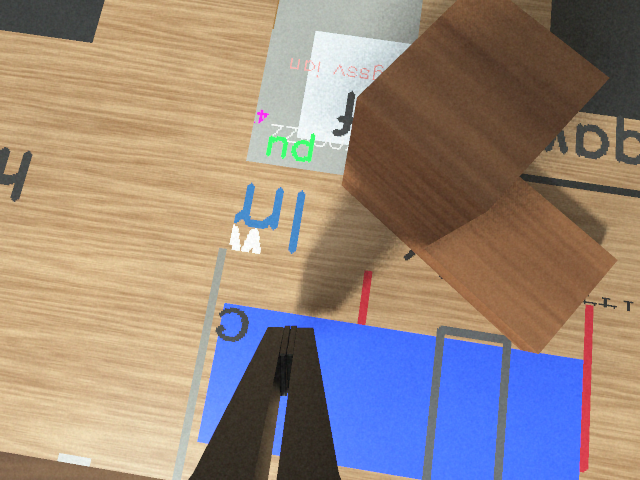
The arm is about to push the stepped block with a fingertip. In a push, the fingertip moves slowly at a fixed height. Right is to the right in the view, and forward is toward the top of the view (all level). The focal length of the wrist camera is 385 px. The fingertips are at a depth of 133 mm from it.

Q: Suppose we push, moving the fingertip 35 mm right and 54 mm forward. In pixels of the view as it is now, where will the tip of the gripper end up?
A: (386, 193)

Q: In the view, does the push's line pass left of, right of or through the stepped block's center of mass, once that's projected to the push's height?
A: Left of it

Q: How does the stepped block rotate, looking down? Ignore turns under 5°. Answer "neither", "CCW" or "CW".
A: CW
